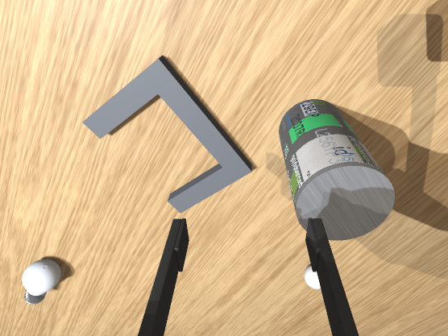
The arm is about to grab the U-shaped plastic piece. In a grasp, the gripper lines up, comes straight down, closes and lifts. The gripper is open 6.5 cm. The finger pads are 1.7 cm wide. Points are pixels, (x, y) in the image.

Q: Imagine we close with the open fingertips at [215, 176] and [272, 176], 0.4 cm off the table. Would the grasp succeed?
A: No.
